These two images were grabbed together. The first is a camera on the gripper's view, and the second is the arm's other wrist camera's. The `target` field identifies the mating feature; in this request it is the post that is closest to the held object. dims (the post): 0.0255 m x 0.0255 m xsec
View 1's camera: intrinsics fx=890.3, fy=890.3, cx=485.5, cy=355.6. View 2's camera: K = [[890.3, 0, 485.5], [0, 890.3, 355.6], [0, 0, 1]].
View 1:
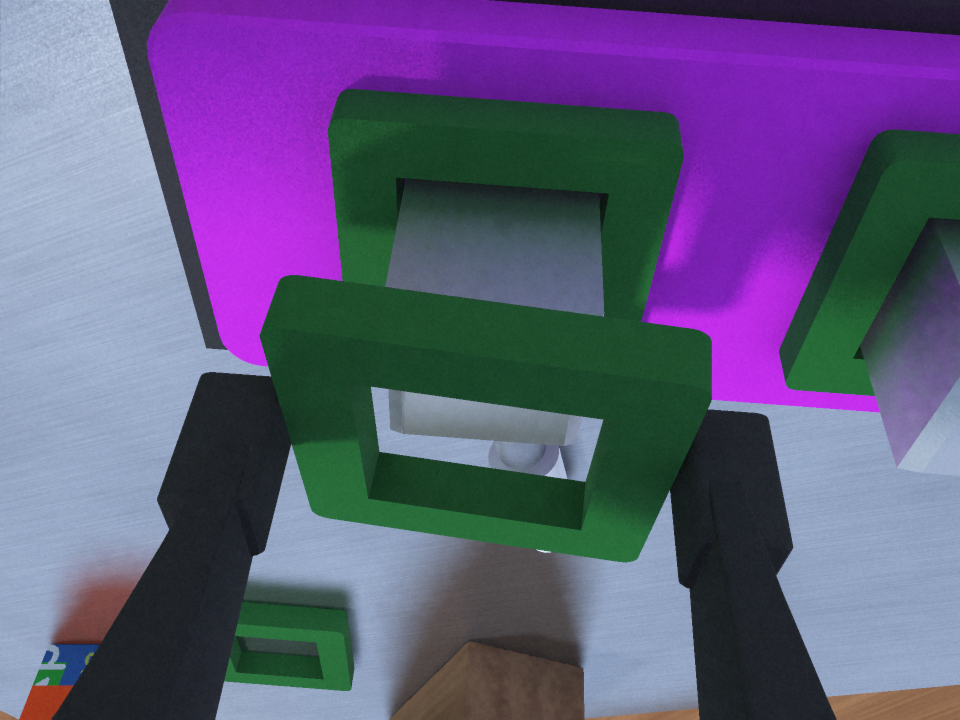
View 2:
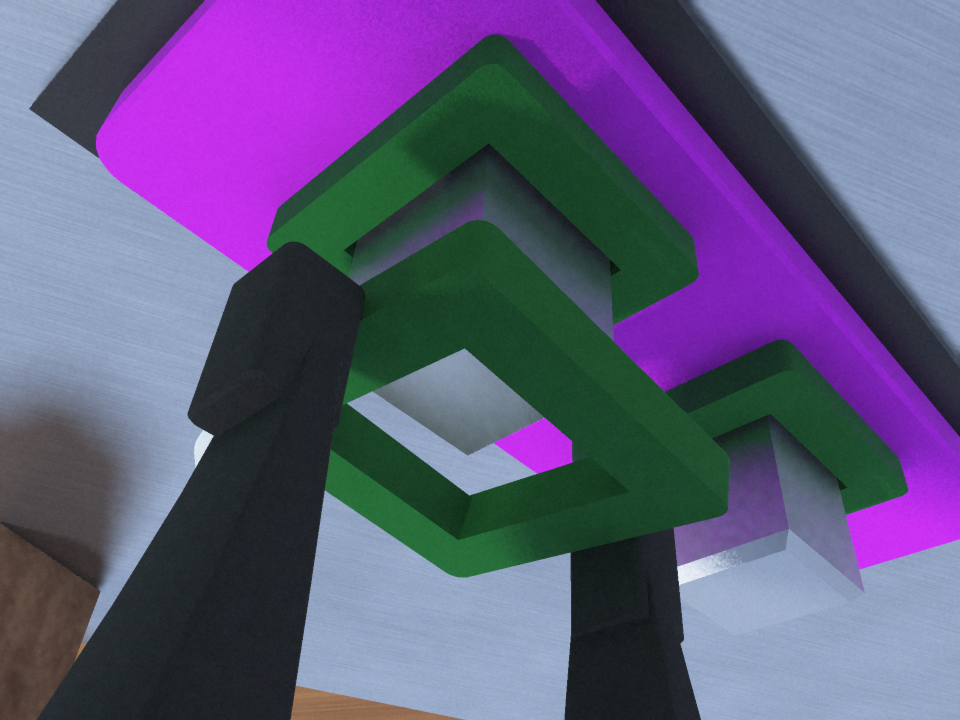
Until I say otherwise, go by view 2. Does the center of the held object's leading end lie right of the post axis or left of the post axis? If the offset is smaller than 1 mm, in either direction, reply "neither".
neither

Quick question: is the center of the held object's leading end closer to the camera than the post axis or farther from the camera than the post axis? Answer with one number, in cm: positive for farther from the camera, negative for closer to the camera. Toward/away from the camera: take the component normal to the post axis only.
-0.06

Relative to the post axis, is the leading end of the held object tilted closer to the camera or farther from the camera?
closer

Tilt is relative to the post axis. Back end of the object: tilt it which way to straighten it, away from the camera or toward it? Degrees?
Toward the camera, 2°

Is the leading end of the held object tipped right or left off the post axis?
right

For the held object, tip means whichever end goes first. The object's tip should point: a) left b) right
a
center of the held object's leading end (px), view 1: (485, 413)
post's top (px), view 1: (487, 388)
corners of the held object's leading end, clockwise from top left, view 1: (275, 270), (717, 330), (637, 517), (325, 471)
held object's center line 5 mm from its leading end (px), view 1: (479, 449)
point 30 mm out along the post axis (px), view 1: (470, 615)
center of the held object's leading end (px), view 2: (473, 410)
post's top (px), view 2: (471, 384)
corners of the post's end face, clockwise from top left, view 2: (348, 375), (475, 297), (593, 393), (467, 455)
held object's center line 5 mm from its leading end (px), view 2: (464, 444)
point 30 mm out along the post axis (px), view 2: (451, 611)
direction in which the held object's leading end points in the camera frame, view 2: [0.20, -0.75, 0.63]
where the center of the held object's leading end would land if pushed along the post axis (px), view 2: (476, 381)
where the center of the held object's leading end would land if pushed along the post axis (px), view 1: (487, 384)
